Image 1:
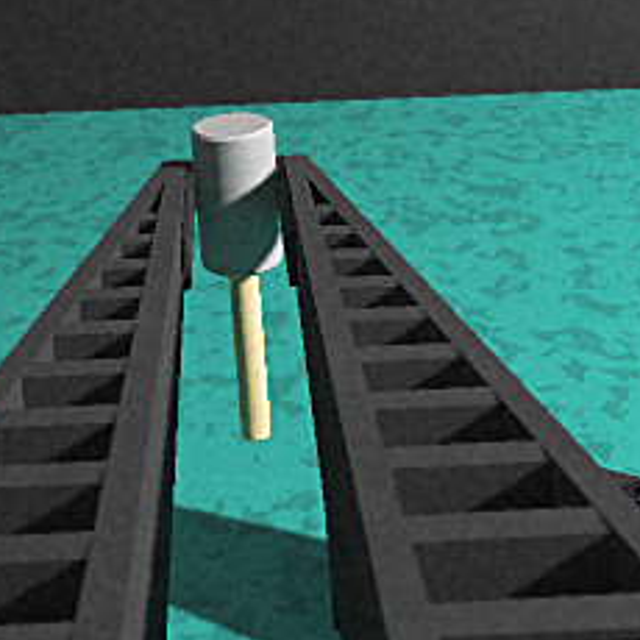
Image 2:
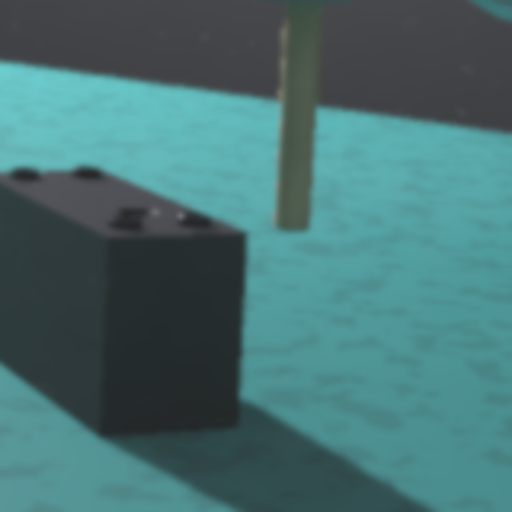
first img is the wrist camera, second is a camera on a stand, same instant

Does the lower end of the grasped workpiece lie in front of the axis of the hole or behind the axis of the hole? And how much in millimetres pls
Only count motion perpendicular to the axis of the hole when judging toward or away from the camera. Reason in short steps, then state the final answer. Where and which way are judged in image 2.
Image 2: tip at [291, 229], hole at [138, 211]
Image 1: tip at [255, 435], hole at [443, 470]
Let g be the gap along the axis, d the offset away from image 2's camera, and s the offset to the right in image 2
s ≈ 18.2 mm
In image 2 it looks -1.2 mm out along the axis: 0.98 g + 0.18 d - 0.01 s = -1.2
In image 1 it looks -26.3 mm across the axis (right is positive): 0.61 d - 0.79 s = -26.3
Solving: g = 2.6 mm, d = -19.5 mm
So: In front, 19.5 mm
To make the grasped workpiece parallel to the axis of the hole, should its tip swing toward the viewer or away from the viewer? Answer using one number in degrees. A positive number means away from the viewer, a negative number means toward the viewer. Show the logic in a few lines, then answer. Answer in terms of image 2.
If it were straight, the grasped workpiece would be seen about 79° from end-on
It's seen about 79° from end-on
Its top leans 79 - 79 = 0°
So: 0
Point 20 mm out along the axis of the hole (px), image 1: [435, 332]
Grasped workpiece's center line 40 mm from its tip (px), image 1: [234, 167]
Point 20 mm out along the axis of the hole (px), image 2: [145, 51]
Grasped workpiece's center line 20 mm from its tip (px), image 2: [301, 54]
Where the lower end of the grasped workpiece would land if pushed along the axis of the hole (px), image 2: [290, 250]
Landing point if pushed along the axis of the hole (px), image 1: [257, 451]
